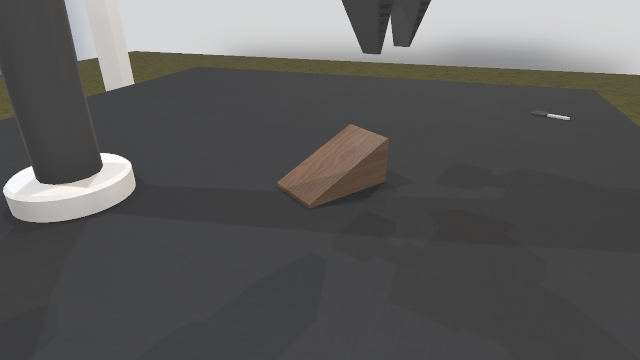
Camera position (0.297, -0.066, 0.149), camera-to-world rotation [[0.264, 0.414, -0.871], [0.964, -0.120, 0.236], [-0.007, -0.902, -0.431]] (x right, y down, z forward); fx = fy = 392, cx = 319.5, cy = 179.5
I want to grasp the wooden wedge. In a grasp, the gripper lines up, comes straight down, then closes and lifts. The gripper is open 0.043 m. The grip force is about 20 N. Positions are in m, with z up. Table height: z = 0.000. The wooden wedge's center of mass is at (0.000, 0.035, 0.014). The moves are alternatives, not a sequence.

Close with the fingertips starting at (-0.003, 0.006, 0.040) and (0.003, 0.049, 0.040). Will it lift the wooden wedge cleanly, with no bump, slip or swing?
No

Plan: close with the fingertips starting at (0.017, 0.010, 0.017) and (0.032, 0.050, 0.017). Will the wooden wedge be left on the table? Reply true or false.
true
